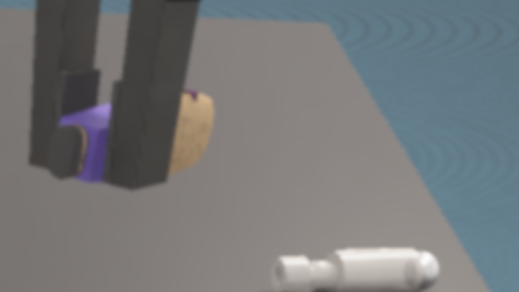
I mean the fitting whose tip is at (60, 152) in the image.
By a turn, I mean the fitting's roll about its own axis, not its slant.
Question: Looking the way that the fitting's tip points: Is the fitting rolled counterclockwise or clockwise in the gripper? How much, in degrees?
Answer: counterclockwise, 4°
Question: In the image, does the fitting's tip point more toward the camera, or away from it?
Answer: toward
